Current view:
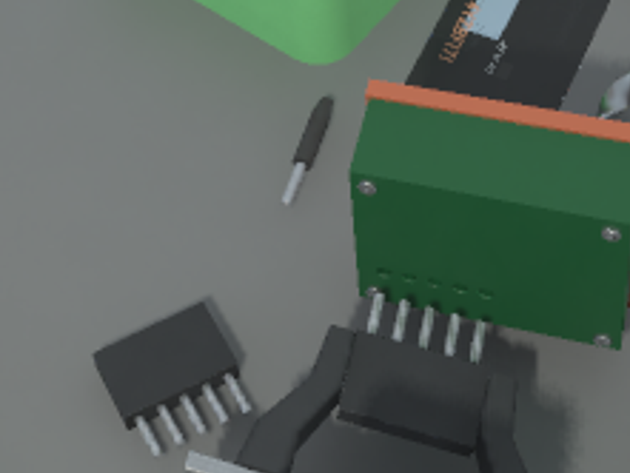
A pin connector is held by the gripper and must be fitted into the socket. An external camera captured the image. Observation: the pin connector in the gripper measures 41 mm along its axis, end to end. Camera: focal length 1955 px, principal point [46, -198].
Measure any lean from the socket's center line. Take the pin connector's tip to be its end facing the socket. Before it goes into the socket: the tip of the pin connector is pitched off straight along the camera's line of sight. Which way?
Toward the lens
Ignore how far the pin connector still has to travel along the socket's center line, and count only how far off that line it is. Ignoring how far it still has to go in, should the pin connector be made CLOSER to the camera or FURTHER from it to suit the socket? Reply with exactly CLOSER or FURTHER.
CLOSER
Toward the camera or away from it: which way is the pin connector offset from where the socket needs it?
Away
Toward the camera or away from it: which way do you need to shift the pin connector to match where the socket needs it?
Toward
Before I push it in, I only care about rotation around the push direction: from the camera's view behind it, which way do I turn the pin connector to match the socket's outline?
Counterclockwise
